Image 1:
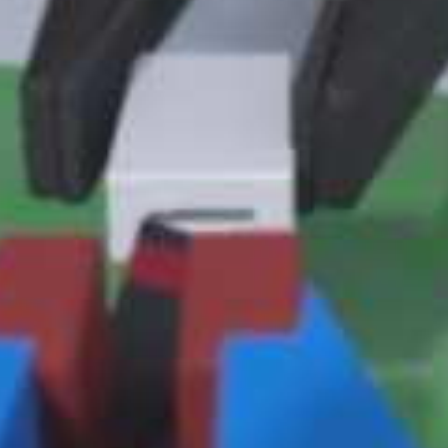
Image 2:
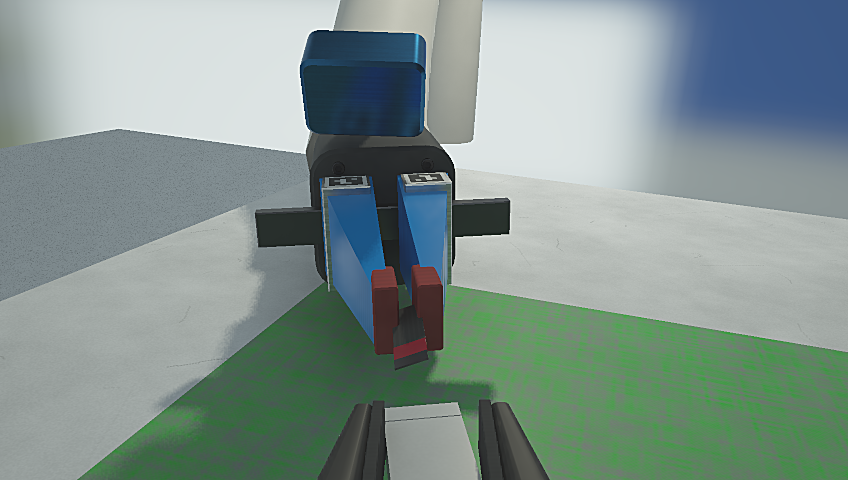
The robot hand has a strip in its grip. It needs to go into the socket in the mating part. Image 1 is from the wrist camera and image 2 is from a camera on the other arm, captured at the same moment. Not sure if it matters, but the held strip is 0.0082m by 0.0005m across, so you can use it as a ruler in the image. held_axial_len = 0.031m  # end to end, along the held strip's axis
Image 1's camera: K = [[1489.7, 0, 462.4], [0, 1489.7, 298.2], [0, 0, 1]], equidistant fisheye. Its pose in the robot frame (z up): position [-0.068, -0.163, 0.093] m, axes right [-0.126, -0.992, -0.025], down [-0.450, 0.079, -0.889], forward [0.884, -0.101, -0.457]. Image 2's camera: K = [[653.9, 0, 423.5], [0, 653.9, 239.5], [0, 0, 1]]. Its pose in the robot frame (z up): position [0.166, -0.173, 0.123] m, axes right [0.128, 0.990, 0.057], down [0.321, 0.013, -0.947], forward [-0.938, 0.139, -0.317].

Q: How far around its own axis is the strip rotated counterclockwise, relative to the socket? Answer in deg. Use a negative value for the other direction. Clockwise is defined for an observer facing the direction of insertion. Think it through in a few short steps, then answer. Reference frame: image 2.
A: Across its tip, its midline runs from (394, 369) to (428, 358)
Matched to the socket, that would run from (393, 364) to (429, 363)
So it's rolled about 18° clockwise
Final answer: -18
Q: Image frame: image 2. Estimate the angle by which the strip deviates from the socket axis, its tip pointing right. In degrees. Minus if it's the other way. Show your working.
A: Tip at (411, 364)
30 mm back along its center line: (406, 309)
If it were straight, that would be at (400, 309)
The difference has a component of 6.0 px right
At about 3.65 px/mm, that's 6.0 / 3.65 = 1.6 mm
Its back end leans asin(1.6 / 30) = 3° that way, so its tip points left
Final answer: -3
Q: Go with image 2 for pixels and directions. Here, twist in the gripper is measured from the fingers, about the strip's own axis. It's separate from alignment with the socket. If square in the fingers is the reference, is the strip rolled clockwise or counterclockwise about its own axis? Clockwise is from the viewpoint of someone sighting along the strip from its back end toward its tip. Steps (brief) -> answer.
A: Across its tip, its midline runs from (394, 369) to (428, 358)
Square in the fingers, that would run from (393, 364) to (429, 363)
So it's rolled about 18° clockwise
Final answer: Clockwise
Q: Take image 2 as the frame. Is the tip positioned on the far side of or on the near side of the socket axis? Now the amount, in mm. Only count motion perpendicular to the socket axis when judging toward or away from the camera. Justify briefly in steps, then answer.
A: Image 2: tip at (411, 364), socket at (420, 420)
Image 1: tip at (193, 235), socket at (201, 219)
Let g be the gap along the axis, d the offset away from image 2's camera, and s the offset to the right in image 2
s ≈ 0.7 mm
In image 2 it looks 12.8 mm out along the axis: 0.57 g - 0.82 d = 12.8
In image 1 it looks 1.3 mm out along the axis: 0.41 g + 0.91 d - 0.05 s = 1.3
Solving: g = 14.9 mm, d = -5.2 mm
Final answer: Near side, 5.2 mm
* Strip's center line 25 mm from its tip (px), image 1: (154, 410)
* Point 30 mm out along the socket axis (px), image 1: (185, 401)
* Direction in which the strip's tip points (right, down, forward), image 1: [-0.07, -0.45, 0.89]
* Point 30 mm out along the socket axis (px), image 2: (406, 352)
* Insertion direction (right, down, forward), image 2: [0.12, 0.32, -0.94]
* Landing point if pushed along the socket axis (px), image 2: (419, 399)
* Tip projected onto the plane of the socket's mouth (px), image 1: (200, 161)
